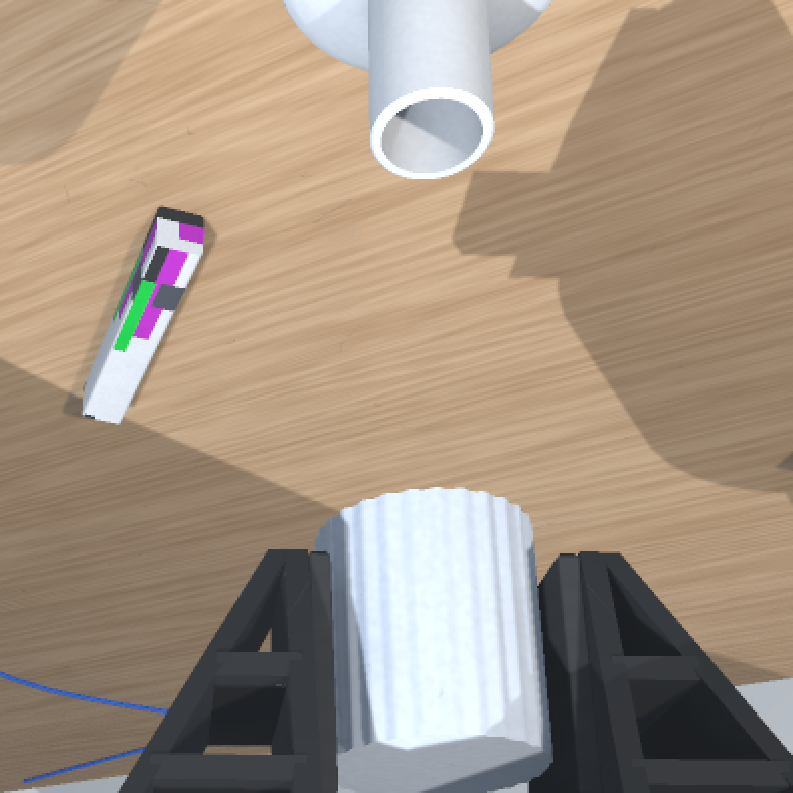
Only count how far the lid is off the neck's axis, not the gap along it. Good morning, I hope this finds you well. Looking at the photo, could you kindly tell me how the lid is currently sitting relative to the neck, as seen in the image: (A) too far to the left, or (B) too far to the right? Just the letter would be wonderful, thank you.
A
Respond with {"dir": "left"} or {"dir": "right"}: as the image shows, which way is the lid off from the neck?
{"dir": "left"}
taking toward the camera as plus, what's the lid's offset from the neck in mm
-10 mm
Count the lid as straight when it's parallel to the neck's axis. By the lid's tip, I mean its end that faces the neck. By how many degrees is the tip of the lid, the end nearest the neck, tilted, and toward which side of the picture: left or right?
2° to the left
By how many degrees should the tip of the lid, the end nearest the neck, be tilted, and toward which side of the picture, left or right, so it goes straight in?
2° to the right
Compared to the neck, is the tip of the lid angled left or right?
Left.
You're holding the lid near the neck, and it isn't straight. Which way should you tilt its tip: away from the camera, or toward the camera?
away
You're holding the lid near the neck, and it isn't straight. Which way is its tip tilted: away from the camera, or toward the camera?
toward
